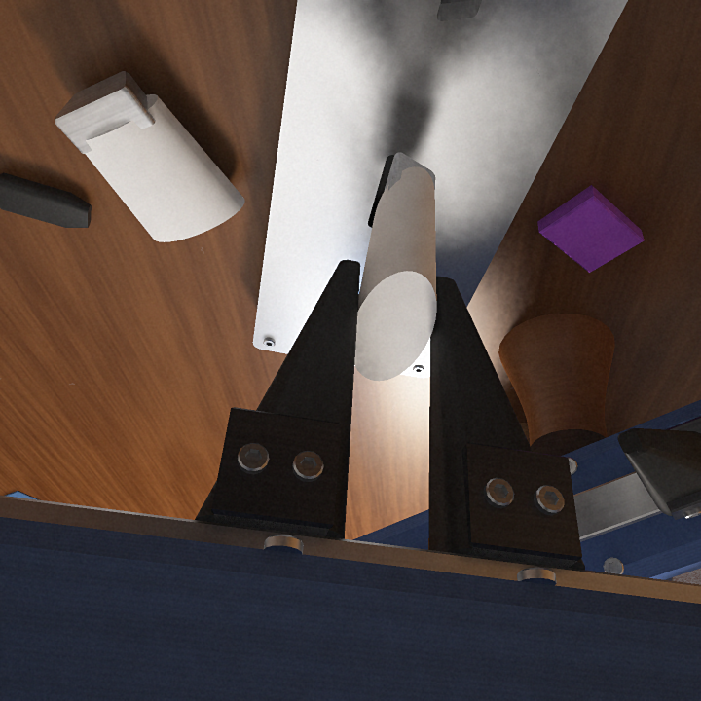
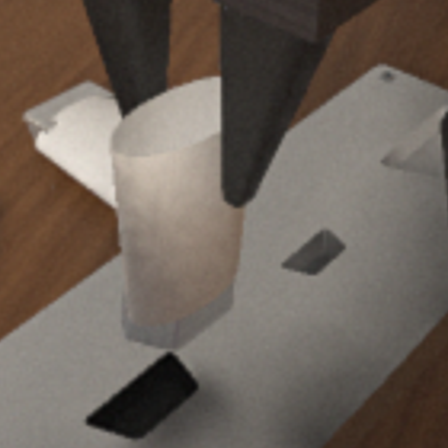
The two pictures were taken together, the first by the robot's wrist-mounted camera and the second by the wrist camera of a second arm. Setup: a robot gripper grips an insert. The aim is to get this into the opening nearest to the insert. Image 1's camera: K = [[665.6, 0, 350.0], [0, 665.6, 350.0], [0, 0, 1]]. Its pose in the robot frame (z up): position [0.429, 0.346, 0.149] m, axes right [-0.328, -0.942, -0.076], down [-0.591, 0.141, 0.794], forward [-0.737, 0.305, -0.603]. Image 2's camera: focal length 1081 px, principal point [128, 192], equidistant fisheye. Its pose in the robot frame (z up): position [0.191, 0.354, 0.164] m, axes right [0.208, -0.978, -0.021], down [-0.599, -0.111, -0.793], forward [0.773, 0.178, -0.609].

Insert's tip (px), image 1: [404, 196]
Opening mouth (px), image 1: [397, 196]
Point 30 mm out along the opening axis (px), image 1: [393, 281]
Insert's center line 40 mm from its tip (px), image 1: [392, 321]
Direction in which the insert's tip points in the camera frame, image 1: [0.11, -0.75, 0.65]
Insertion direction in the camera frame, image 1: [0.08, -0.79, 0.60]
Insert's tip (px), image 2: [184, 318]
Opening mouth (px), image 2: [148, 399]
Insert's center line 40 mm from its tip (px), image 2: [186, 127]
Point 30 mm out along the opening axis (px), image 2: [146, 279]
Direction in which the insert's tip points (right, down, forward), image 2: [0.02, 0.83, 0.55]
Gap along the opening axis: 13 mm
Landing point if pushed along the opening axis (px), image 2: [183, 366]
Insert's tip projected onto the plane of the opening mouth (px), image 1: [406, 162]
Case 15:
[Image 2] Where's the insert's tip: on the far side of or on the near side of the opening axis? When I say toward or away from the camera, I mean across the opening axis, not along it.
Far side
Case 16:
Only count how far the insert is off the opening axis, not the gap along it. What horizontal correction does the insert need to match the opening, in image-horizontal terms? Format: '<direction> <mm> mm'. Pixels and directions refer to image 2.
left 7 mm
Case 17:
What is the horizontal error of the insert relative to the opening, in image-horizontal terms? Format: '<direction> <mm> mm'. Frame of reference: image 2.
right 7 mm
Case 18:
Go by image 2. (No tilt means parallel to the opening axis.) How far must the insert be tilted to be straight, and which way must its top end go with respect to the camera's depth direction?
4 degrees, top end toward the camera
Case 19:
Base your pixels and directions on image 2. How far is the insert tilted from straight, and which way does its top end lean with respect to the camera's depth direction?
4 degrees, top end away from the camera
